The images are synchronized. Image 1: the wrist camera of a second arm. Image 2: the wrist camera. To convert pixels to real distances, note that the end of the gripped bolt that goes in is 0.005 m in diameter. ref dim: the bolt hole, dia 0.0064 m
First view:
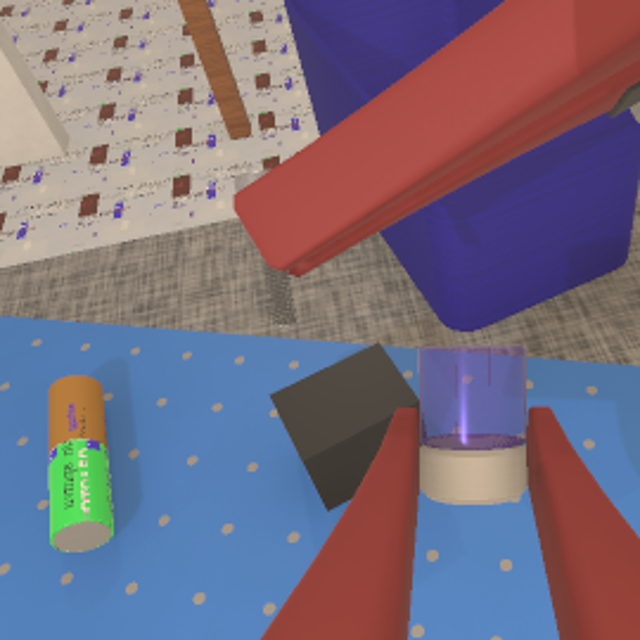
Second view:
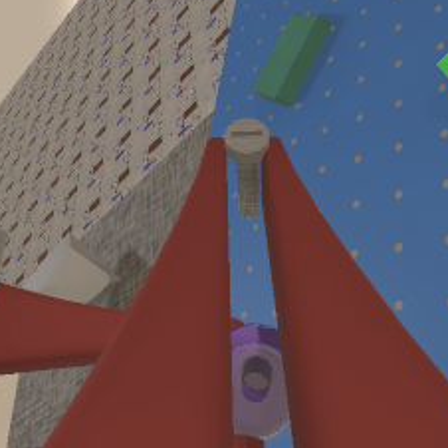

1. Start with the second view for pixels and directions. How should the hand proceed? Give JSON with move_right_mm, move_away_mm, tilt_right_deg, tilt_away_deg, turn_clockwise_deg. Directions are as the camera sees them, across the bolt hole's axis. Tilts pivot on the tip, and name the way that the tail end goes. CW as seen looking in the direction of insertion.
{"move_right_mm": 5.0, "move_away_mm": -34.4, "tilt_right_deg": 3, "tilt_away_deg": -9, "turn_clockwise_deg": 0}
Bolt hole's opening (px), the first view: [472, 346]
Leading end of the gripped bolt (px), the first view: [286, 326]
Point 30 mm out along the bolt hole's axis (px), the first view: [470, 186]
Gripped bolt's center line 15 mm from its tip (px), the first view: [272, 247]
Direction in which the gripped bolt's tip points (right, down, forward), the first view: [0.16, 0.99, 0.05]
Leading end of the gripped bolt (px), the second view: [249, 211]
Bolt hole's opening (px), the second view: [257, 372]
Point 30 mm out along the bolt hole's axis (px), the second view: [263, 336]
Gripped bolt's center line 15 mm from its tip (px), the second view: [248, 172]
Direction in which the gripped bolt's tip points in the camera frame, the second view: [0.06, 0.72, 0.70]
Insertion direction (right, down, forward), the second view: [0.02, 0.60, 0.80]
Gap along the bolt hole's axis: 4 mm
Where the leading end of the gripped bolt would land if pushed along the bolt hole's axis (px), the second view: [248, 217]
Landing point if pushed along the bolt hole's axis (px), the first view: [286, 347]
